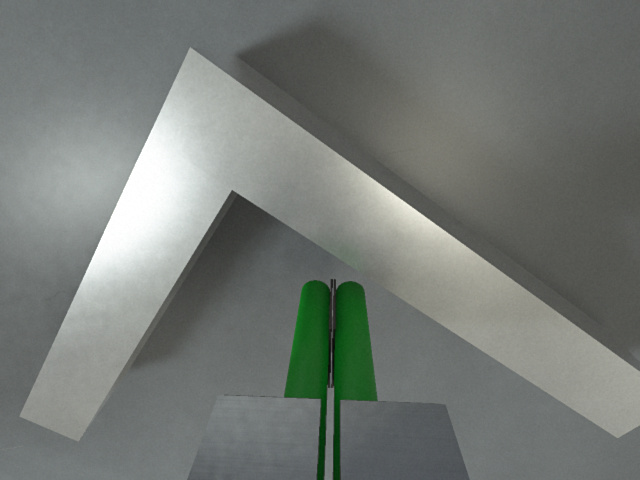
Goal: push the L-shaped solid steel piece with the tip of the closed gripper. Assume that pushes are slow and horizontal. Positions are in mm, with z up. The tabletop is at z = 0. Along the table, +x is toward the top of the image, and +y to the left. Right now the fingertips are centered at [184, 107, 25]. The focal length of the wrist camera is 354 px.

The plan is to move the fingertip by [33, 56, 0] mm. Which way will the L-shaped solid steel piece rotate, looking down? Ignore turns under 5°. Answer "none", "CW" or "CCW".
none

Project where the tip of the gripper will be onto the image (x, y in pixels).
[128, 200]

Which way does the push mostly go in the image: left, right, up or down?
left

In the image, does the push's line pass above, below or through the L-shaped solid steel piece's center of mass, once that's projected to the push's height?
Through it
